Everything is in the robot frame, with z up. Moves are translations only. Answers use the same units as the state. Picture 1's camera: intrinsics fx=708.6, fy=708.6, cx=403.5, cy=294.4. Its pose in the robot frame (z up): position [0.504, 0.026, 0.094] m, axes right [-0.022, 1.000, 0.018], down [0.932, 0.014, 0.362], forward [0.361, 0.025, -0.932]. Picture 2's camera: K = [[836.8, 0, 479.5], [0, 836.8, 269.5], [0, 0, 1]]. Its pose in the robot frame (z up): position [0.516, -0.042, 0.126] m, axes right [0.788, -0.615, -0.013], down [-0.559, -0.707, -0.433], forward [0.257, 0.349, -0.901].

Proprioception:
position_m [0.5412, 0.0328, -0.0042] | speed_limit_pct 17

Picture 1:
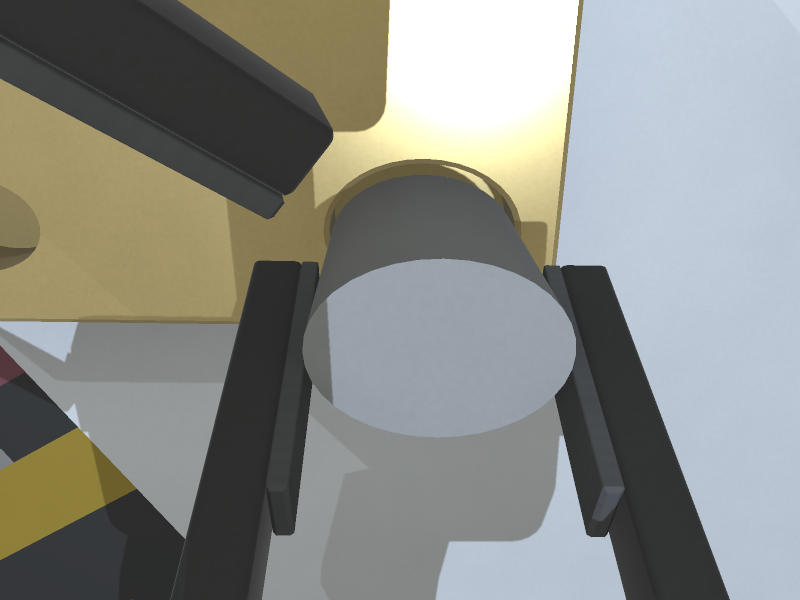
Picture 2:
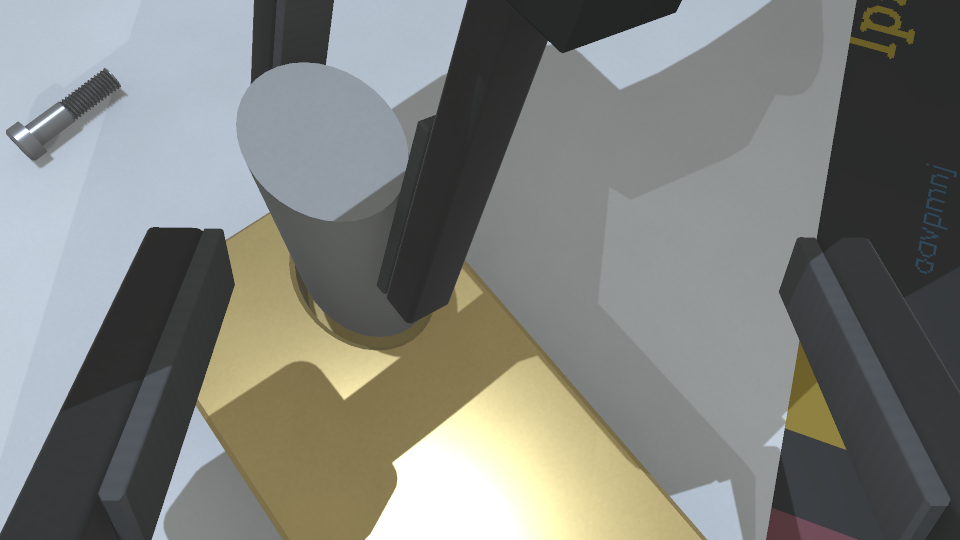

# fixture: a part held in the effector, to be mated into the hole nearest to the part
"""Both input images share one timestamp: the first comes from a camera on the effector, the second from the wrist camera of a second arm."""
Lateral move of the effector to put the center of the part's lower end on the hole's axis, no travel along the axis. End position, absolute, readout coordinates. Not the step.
[0.5405, 0.0328, -0.0042]
